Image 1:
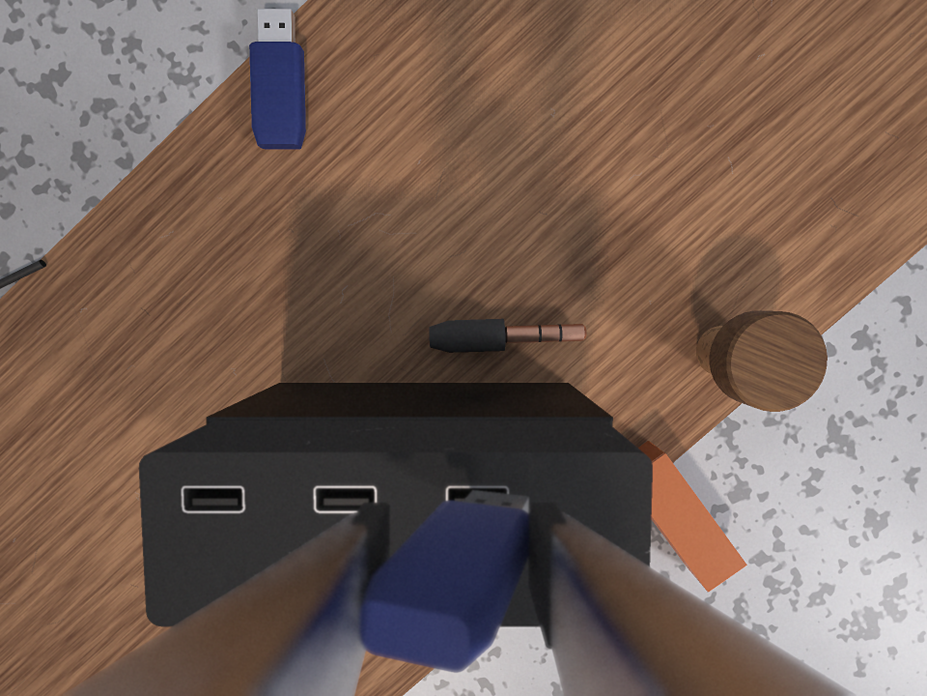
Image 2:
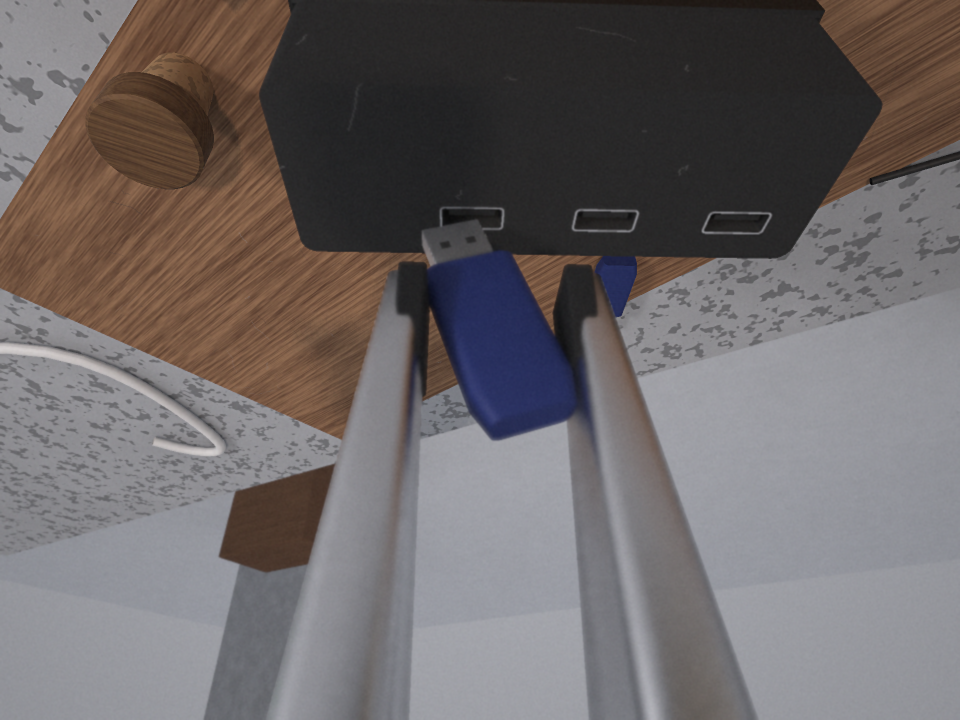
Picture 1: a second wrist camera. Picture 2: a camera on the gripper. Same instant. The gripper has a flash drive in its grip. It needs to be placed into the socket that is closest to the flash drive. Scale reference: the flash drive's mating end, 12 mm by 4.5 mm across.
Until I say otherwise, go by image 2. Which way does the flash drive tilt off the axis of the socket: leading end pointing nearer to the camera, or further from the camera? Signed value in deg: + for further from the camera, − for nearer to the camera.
0
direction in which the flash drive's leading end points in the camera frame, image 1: [0.31, -0.08, 0.95]
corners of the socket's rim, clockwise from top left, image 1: [447, 487], [507, 487], [507, 511], [447, 511]

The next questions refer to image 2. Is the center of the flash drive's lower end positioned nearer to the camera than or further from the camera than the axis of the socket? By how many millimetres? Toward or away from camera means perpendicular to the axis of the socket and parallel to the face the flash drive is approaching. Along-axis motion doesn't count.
1 mm further

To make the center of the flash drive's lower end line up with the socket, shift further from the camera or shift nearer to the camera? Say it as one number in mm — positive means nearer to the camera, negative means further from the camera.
1
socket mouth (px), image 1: [477, 499]
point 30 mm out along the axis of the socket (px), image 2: [472, 329]
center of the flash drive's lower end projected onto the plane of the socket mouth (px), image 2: [450, 220]
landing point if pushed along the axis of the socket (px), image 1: [498, 496]
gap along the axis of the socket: 4 mm
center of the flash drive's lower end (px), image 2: [449, 232]

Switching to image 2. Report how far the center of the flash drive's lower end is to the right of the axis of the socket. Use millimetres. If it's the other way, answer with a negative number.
-5

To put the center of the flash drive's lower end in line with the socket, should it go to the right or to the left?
right
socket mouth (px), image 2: [471, 218]
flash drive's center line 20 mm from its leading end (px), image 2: [480, 301]

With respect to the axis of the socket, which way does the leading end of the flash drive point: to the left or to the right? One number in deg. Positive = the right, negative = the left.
-18

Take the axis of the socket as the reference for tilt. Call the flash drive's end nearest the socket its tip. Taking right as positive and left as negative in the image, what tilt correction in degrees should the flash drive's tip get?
18°
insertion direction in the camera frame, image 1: [0.00, -0.08, 1.00]
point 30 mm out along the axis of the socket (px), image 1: [483, 568]
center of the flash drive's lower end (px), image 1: [500, 503]
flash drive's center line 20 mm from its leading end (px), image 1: [472, 544]
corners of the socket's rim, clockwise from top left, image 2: [441, 208], [502, 209], [501, 228], [441, 227]
